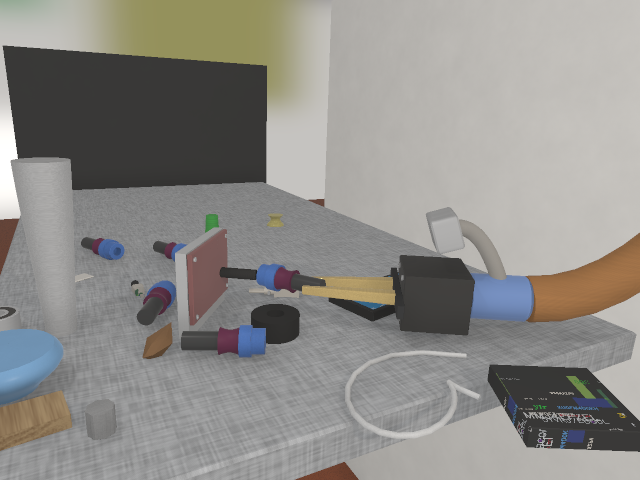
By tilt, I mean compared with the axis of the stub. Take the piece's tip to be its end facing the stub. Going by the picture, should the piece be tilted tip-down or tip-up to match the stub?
tip-down
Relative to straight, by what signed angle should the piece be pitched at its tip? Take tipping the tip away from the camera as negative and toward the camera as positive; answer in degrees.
+16.9°
